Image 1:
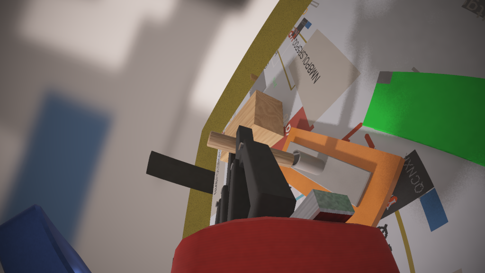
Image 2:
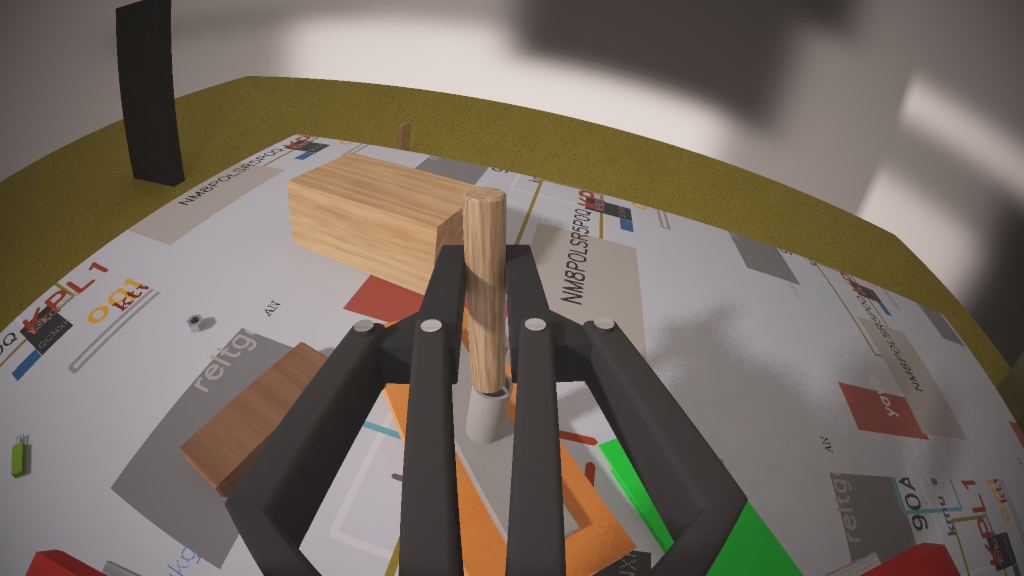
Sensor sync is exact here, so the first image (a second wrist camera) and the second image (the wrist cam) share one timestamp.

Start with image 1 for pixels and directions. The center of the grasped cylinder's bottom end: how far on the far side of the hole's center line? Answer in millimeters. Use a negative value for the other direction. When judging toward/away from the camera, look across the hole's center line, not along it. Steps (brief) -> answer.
Image 1: tip at (291, 160), hole at (294, 158)
Image 2: tip at (488, 382), hole at (493, 384)
Let g be the gap along the axis, d the offset away from image 1's camera, and s the offset downward in image 1
s ≈ 3.1 mm
In image 1 it looks 2.1 mm out along the axis: 0.82 g + 0.58 d - 0.01 s = 2.1
In image 2 it looks -1.8 mm across the axis (right is positive): -0.64 d - 0.77 s = -1.8
Solving: g = 3.2 mm, d = -0.9 mm
Final answer: -0.9
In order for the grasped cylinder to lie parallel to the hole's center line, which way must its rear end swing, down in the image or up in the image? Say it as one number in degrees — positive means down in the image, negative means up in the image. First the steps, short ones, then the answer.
Tip at (291, 160)
50 mm back along its center line: (233, 145)
If it were straight, that would be at (237, 141)
The difference has a component of 5.4 px down in the image
At about 1.33 px/mm, that's 5.4 / 1.33 = 4.1 mm
Its rear end leans asin(4.1 / 50) = 5° that way, so its tip points up in the image
Final answer: -5
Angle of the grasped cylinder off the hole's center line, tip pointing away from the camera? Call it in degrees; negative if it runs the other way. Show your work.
If it were straight, the grasped cylinder would be seen about 55° from end-on
It's seen about 64° from end-on
Its rear end leans 64 - 55 = 9° away from the camera, so its tip points towards the camera
Final answer: -9
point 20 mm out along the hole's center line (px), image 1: (275, 151)
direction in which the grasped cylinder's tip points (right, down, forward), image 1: [0.95, 0.27, 0.18]
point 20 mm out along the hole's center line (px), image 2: (501, 345)
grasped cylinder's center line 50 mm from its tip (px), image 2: (485, 257)
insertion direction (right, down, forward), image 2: [-0.17, 0.80, 0.58]
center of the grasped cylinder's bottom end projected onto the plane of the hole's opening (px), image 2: (487, 388)
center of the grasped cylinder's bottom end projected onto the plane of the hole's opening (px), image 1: (294, 161)
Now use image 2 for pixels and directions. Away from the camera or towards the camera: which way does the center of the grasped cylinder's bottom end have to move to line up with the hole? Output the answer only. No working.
away
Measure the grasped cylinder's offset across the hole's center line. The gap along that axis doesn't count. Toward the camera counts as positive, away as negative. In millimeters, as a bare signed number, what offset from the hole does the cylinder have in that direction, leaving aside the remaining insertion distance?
2.7
